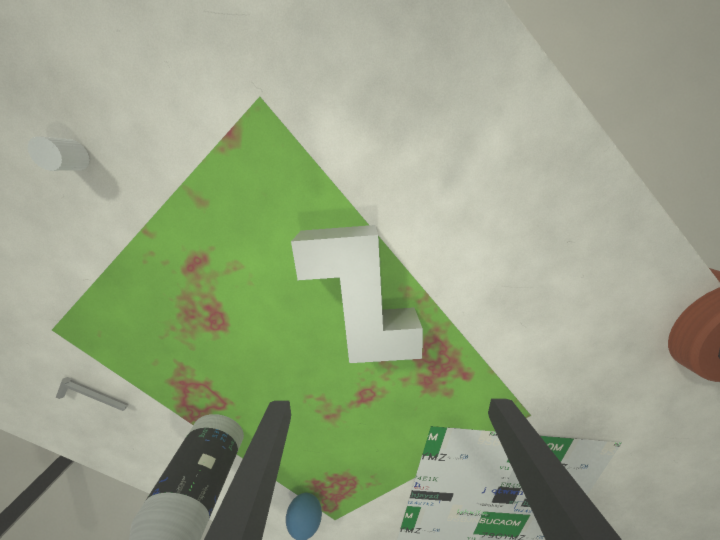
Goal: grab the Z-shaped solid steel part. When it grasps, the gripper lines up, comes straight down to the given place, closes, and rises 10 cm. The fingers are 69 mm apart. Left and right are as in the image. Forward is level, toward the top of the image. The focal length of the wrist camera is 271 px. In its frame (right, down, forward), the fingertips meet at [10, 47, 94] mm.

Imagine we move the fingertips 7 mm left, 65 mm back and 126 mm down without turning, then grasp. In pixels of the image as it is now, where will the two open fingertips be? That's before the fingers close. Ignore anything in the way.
[323, 343] and [403, 342]

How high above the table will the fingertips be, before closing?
8 mm

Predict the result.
A finger hits the Z-shaped solid steel part on the way in.

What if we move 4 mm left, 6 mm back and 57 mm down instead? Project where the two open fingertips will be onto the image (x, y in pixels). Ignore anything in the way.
[308, 329] and [434, 328]

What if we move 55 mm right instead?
[448, 407] and [647, 405]
